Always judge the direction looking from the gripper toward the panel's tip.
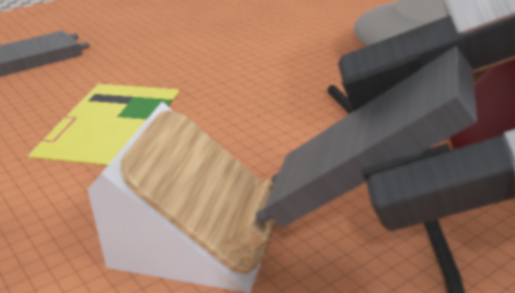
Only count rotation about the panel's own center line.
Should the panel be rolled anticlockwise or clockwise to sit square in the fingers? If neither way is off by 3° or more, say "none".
anticlockwise
